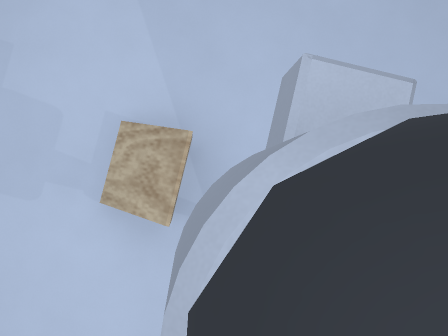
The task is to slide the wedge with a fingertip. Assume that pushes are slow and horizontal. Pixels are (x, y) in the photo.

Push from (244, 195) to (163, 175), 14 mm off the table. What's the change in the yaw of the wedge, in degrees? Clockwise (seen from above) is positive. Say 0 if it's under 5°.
0
